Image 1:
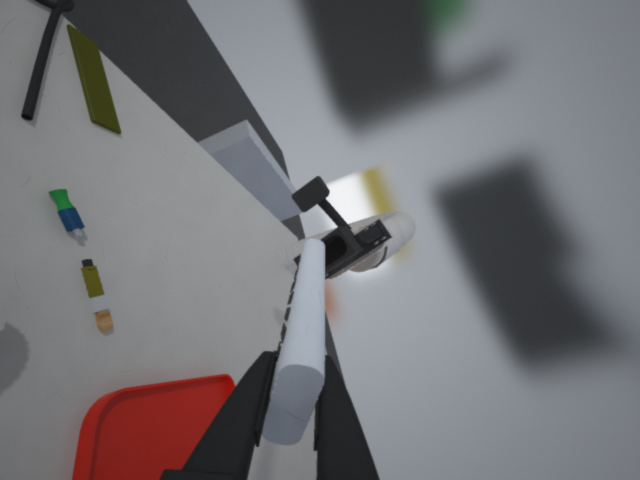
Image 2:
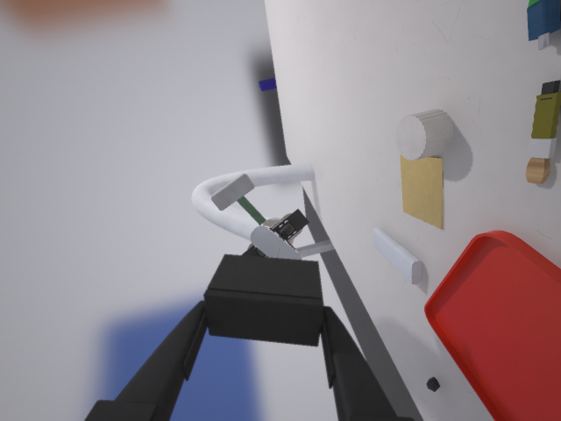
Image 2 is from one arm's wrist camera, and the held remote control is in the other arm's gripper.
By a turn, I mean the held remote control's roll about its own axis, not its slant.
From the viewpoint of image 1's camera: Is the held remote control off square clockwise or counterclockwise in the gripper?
clockwise

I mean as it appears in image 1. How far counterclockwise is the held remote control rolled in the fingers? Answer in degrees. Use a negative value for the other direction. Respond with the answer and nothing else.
-12

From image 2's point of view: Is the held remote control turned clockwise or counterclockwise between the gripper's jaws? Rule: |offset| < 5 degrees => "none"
counterclockwise

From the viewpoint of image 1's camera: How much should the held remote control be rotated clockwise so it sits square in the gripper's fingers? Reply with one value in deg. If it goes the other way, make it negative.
-12
